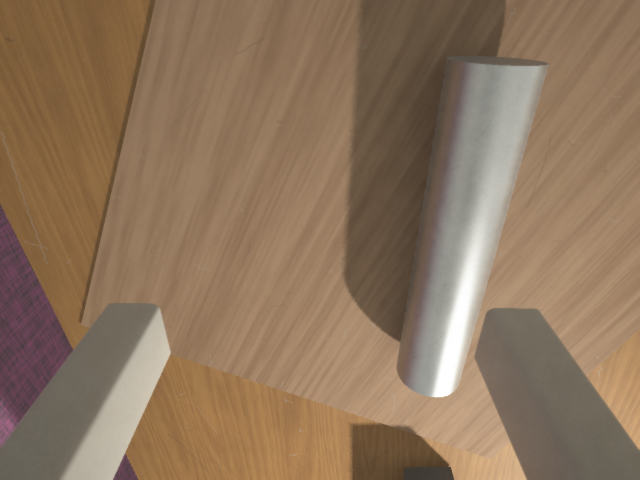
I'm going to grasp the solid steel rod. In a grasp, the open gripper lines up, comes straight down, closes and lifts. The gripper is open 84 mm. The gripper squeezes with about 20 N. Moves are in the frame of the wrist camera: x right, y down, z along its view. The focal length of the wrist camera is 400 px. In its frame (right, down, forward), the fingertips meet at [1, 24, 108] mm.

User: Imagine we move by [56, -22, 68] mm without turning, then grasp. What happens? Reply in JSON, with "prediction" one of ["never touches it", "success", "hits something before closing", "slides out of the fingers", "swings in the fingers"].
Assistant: {"prediction": "success"}
